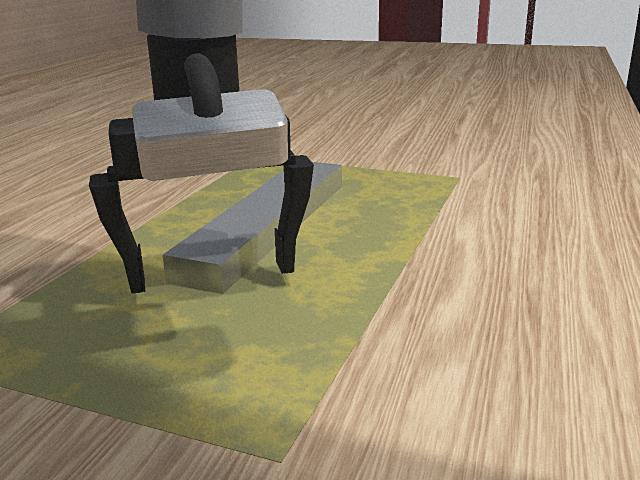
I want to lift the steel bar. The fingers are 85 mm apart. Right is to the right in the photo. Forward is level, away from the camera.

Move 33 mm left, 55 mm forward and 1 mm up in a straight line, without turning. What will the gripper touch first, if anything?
The steel bar
